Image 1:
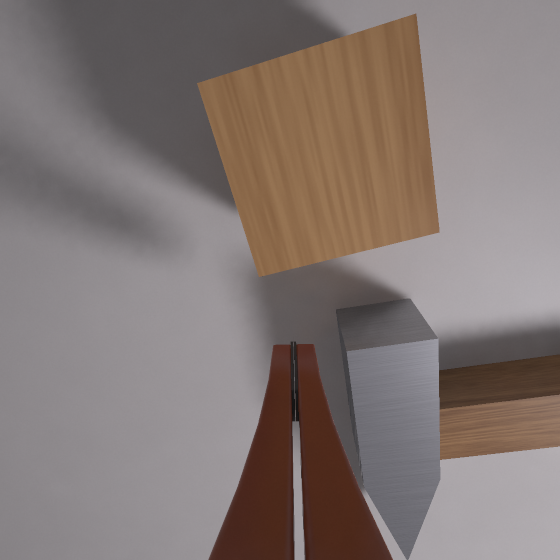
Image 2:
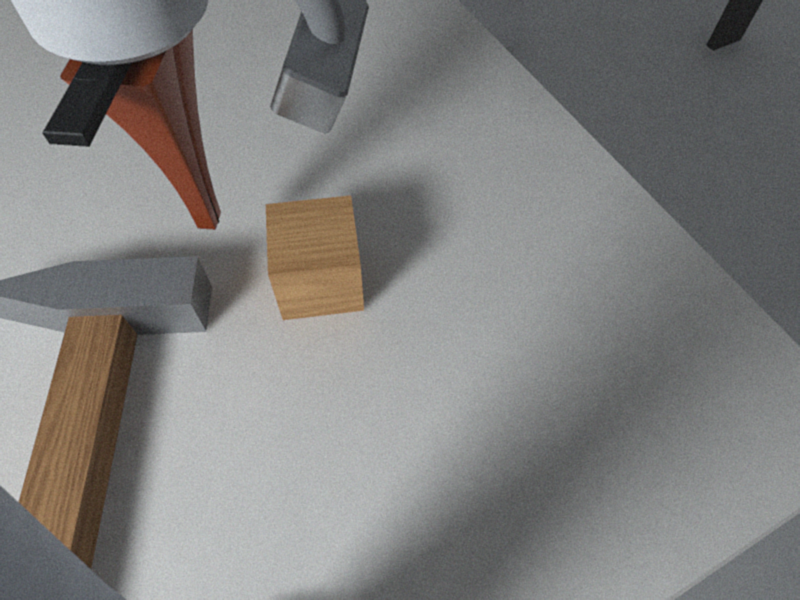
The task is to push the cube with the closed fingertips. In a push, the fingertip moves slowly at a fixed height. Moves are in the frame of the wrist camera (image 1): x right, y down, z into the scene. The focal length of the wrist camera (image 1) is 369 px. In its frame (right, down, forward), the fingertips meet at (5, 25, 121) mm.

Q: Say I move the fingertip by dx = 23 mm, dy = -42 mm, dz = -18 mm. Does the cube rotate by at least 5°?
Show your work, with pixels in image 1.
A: The push goes from (293, 355) to (378, 219).
In image 1, it goes mostly up.
The center of mass is at (318, 154). Projected to the push's height, it's at (323, 159).
The push's line passes right of the center of mass.
Pushing up, right of the center of mass, turns it counterclockwise.
Answer: Yes.
